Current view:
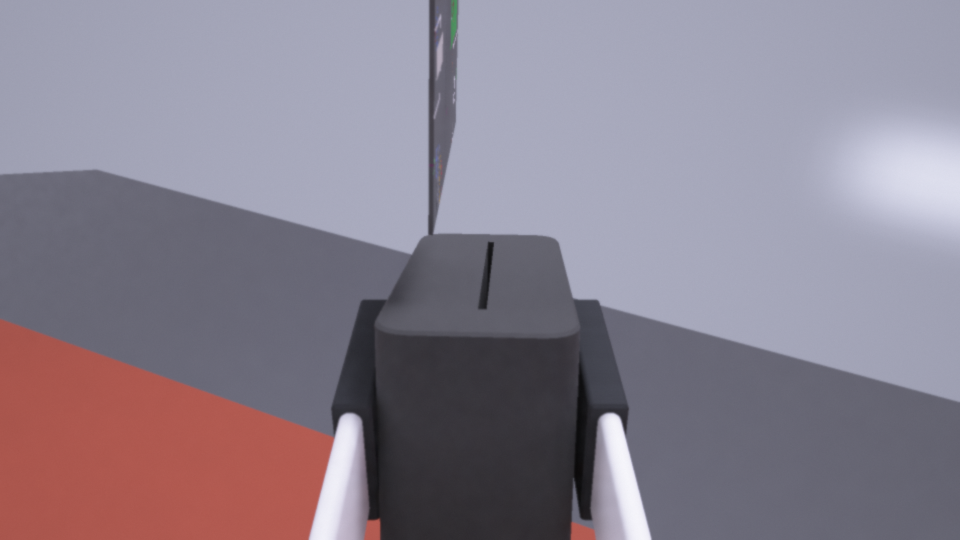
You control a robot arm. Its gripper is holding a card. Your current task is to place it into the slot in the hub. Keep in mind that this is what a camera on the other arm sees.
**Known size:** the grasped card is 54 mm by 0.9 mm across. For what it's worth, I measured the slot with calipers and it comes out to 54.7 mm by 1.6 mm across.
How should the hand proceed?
Tilt the card's back end 17 degrees further from the camera, pivoting on its tip. Move the card 9 mm to the right and 4 mm nearer to the camera. Then guide it straight in.
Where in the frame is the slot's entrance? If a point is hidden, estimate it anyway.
(487, 270)
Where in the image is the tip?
(443, 171)
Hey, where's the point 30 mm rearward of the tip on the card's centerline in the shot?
(446, 24)
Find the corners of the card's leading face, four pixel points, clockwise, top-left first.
(451, 125), (455, 125), (433, 232), (428, 231)
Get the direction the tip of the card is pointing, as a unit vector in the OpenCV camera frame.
[-0.04, 0.85, 0.53]
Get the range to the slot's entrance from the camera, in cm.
16.2 cm
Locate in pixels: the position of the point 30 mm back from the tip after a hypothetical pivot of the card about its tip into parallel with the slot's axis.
(443, 19)
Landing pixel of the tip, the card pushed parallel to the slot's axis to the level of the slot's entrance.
(444, 264)
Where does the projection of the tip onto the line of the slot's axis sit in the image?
(488, 174)
